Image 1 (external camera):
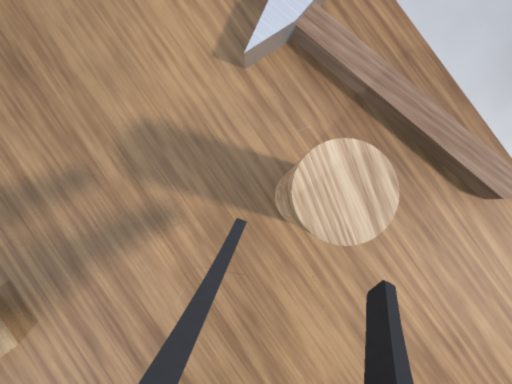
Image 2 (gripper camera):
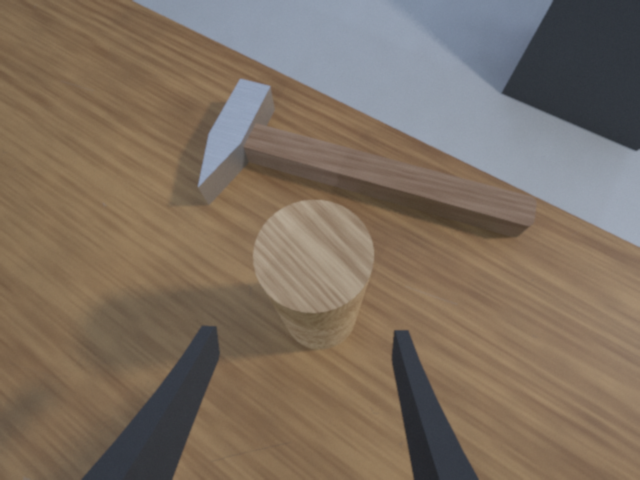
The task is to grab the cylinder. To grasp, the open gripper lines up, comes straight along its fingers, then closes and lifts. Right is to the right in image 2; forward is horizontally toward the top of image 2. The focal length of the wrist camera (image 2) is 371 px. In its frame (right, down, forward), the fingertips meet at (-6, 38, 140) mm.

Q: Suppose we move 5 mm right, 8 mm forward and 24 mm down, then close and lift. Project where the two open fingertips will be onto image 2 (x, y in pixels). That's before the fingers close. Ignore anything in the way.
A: (247, 328) and (394, 332)

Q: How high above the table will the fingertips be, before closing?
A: 82 mm

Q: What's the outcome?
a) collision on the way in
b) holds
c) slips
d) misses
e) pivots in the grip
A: c

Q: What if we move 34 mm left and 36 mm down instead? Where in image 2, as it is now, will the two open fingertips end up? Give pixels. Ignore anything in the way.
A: (167, 351) and (306, 354)

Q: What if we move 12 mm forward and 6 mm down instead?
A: (225, 312) and (387, 315)
